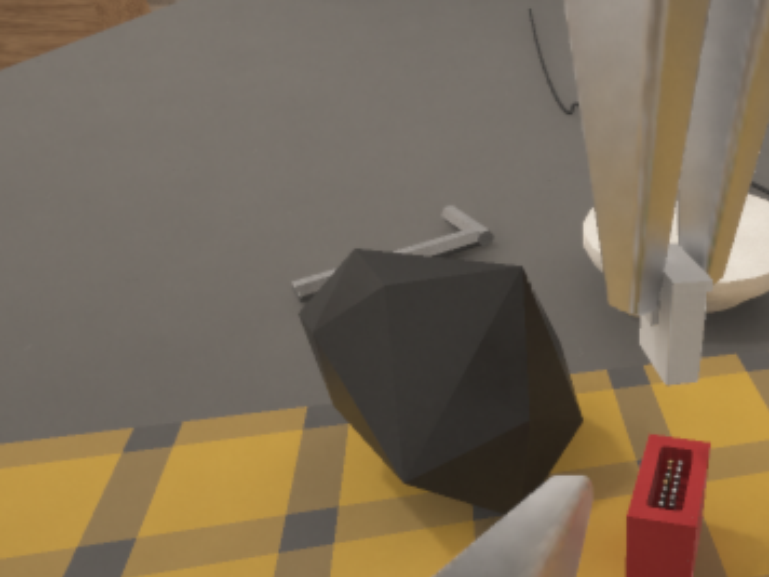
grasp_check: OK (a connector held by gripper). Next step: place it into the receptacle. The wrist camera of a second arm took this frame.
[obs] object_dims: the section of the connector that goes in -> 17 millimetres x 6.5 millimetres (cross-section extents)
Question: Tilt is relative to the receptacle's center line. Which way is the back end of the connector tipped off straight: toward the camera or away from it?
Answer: The back end is tipped away from the camera.
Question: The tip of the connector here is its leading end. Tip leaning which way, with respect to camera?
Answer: Toward the camera.
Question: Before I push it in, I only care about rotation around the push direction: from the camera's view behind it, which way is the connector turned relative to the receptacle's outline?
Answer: Counterclockwise
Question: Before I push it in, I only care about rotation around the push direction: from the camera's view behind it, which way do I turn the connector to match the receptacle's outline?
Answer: Clockwise
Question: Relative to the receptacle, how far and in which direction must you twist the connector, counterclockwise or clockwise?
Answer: Twist it 27° clockwise.
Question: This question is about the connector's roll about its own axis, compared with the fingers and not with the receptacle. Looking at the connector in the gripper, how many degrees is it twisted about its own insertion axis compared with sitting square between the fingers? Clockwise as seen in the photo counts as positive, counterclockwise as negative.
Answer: 32°
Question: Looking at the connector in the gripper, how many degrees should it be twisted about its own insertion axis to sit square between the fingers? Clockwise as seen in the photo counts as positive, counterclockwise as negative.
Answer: -32°
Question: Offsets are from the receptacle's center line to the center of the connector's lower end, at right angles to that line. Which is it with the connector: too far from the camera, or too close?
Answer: Too far from the camera, 5.4 mm.
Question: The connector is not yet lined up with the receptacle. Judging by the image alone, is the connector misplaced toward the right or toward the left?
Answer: Toward the left
